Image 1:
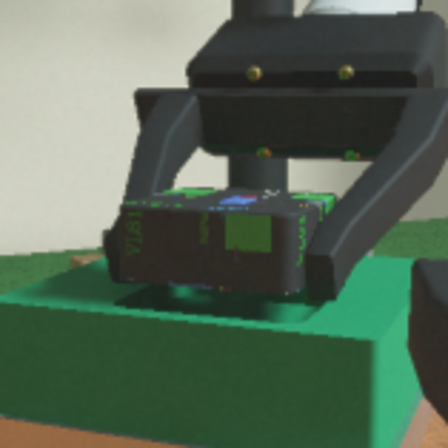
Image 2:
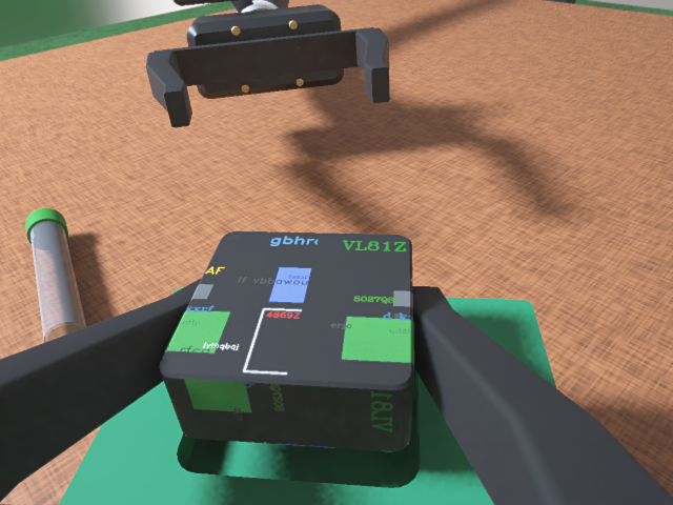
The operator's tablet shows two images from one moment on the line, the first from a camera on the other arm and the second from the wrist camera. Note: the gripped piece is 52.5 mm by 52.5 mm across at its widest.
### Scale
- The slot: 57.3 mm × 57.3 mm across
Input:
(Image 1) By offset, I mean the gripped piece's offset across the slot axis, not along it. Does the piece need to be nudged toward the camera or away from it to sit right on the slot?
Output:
Away from it

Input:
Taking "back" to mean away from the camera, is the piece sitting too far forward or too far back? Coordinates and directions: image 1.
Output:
too far forward
